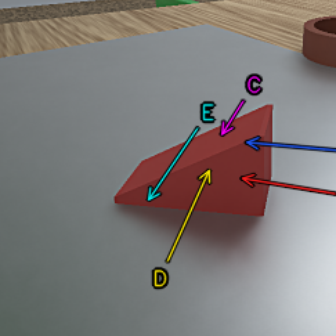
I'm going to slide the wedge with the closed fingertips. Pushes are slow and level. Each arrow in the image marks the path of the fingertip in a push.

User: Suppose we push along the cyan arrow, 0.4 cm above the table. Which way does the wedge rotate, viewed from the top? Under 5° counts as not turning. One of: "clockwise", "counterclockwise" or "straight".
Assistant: counterclockwise
